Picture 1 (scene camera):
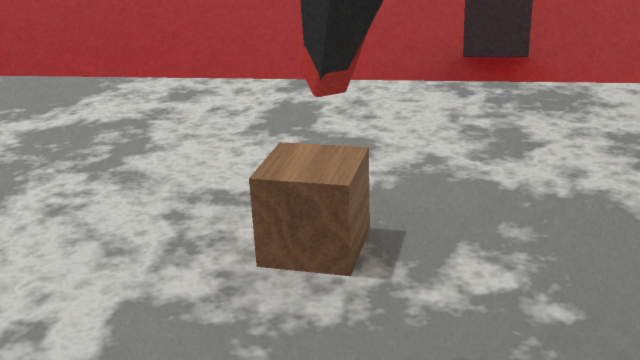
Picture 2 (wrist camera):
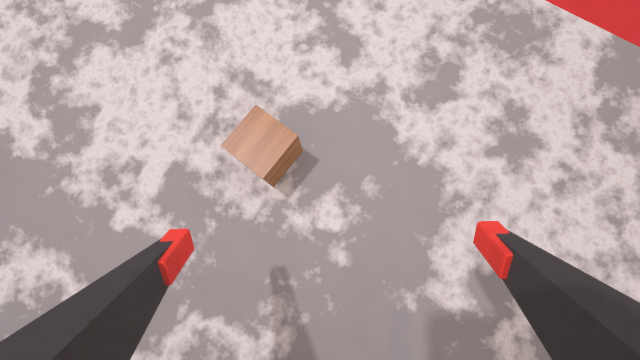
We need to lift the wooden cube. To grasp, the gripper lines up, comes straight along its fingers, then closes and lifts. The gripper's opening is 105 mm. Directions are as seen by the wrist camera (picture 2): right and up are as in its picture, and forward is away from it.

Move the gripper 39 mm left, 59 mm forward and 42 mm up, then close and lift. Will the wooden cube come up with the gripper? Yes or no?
Yes

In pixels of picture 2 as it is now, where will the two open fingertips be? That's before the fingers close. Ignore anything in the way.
[169, 145] and [351, 139]

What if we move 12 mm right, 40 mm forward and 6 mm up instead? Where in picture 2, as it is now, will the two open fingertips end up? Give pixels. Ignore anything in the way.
[249, 211] and [457, 206]

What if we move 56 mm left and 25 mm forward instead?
[95, 228] and [322, 222]

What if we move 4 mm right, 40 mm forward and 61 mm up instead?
[234, 105] and [441, 97]

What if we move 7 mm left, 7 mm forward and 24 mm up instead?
[182, 175] and [447, 167]
